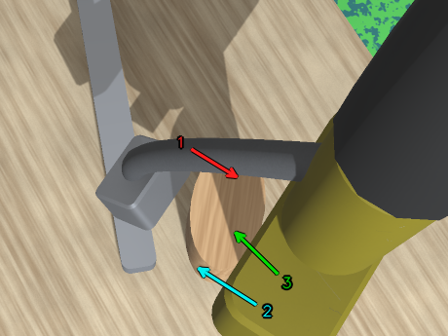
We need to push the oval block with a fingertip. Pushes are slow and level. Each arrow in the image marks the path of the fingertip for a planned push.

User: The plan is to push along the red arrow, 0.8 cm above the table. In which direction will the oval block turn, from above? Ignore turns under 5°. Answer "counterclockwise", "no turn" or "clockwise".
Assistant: clockwise
